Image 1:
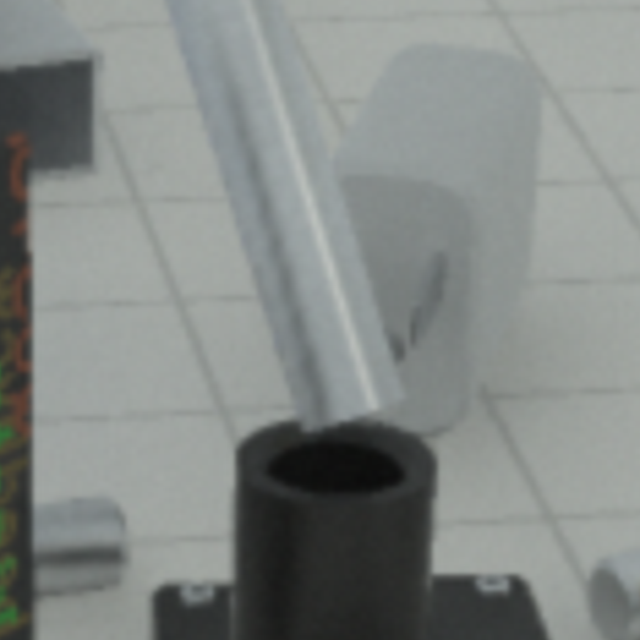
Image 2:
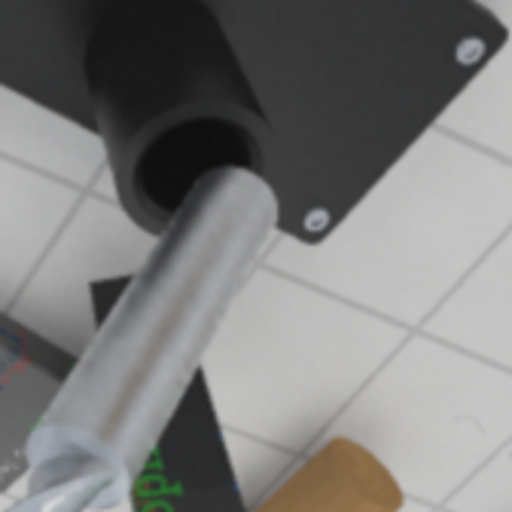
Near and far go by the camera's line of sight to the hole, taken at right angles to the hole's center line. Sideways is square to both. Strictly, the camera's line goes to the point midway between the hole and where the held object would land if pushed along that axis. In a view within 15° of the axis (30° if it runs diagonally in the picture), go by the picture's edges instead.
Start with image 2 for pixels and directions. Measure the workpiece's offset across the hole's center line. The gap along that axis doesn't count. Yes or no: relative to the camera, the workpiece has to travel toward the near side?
Yes

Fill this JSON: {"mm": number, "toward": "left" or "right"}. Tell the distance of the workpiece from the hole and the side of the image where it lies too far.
{"mm": 3, "toward": "right"}

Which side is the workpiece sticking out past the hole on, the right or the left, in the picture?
right

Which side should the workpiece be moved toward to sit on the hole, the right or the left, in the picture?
left

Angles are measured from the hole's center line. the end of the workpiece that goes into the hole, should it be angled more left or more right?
left

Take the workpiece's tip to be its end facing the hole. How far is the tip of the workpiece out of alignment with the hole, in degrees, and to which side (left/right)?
28 degrees, right
